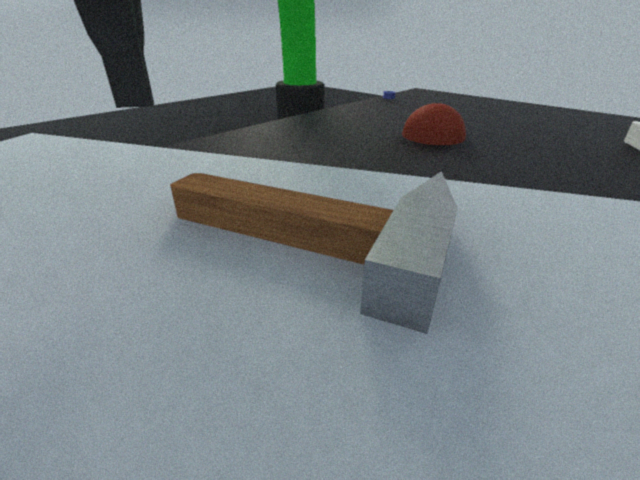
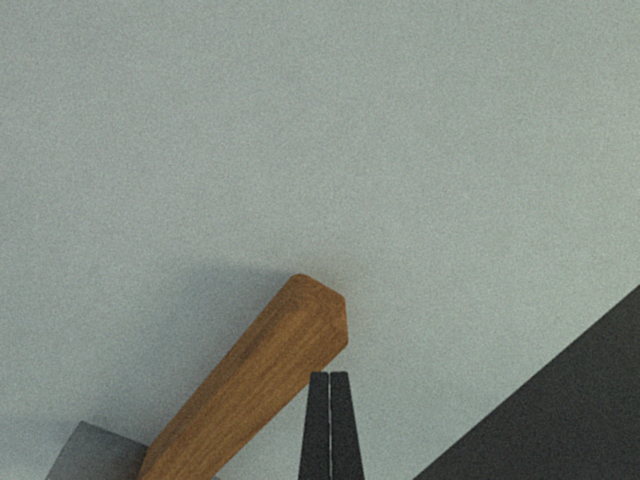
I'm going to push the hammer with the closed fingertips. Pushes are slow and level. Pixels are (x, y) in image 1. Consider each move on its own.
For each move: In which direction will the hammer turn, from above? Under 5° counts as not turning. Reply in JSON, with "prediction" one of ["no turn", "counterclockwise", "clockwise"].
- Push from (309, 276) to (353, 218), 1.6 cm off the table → {"prediction": "clockwise"}
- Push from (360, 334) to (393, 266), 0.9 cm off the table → {"prediction": "no turn"}
